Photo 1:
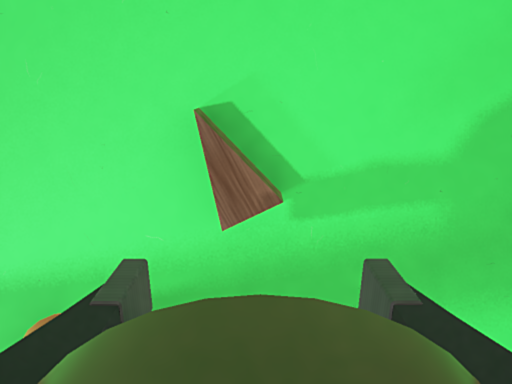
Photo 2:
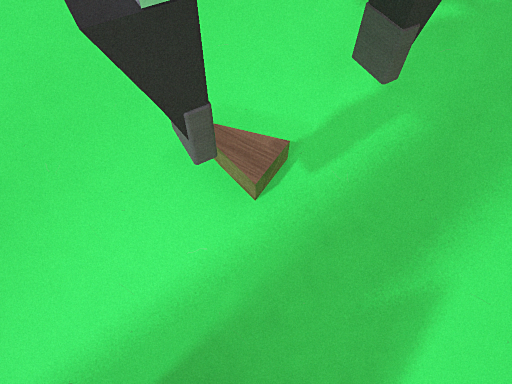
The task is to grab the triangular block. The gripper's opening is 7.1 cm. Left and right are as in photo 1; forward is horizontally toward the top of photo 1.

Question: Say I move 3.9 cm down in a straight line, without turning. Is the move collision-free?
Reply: Yes
